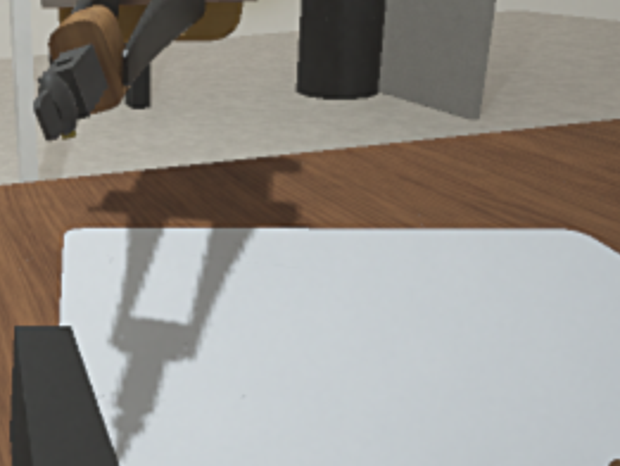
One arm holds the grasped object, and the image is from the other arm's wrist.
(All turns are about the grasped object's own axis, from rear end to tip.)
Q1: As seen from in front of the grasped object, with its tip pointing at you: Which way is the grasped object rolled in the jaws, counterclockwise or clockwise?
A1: Counterclockwise
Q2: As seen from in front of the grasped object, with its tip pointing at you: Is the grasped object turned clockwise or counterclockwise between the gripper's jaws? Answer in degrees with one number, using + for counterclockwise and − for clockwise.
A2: 18
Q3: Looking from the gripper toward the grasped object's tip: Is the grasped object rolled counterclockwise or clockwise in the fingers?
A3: Clockwise
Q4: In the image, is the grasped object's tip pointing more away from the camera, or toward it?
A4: Toward
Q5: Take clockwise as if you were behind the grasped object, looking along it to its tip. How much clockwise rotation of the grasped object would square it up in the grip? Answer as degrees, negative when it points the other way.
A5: -18
